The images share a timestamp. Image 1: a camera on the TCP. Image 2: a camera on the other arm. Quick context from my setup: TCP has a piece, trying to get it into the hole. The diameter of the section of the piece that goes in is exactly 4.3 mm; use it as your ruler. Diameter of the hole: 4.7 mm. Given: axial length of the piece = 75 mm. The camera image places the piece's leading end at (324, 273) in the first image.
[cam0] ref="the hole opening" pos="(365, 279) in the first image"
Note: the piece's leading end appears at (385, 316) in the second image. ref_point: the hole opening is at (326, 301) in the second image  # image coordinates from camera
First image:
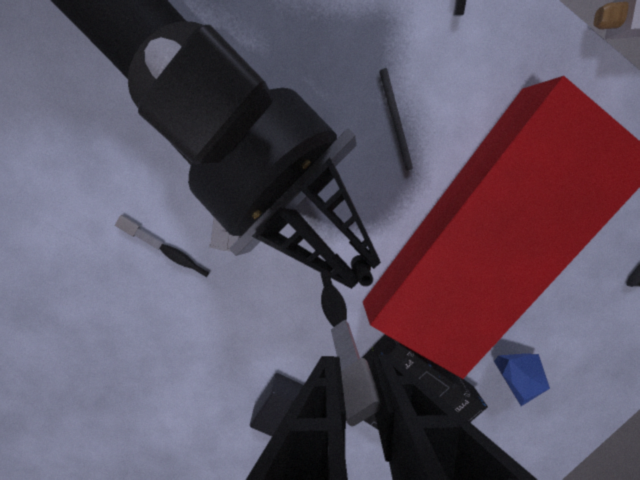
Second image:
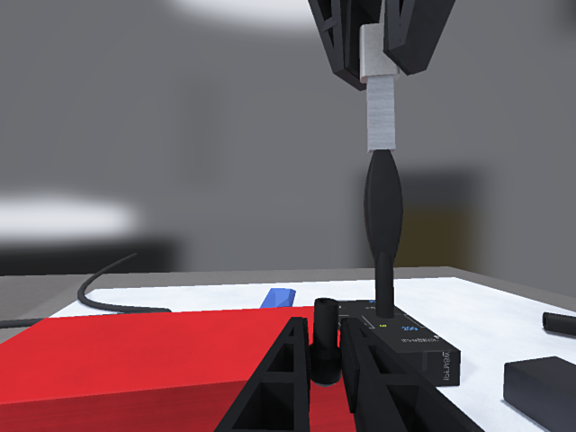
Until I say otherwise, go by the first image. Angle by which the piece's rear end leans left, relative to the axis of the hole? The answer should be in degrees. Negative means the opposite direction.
-5
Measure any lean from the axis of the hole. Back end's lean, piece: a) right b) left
a
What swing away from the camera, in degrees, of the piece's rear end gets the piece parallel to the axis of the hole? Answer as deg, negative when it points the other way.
-5
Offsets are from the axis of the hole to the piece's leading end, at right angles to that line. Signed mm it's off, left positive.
18.9 mm
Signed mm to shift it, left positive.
-18.9 mm
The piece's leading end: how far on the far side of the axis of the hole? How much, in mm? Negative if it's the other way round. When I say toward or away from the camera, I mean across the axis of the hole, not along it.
-9.0
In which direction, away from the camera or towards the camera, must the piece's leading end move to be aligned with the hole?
Away
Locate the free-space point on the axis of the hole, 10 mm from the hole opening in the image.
(369, 288)
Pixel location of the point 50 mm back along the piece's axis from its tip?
(344, 344)
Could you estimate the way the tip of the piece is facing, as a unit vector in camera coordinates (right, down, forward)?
[-0.11, -0.35, 0.93]
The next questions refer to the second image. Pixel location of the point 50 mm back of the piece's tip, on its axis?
(380, 115)
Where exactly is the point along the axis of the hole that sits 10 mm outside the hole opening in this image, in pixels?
(328, 268)
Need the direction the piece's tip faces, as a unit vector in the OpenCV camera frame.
[-0.02, 0.99, -0.11]
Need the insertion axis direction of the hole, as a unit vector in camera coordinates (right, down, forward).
[-0.04, 1.00, 0.01]
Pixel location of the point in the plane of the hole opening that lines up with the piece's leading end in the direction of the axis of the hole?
(384, 328)
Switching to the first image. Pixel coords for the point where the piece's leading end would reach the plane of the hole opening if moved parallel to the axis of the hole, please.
(324, 271)
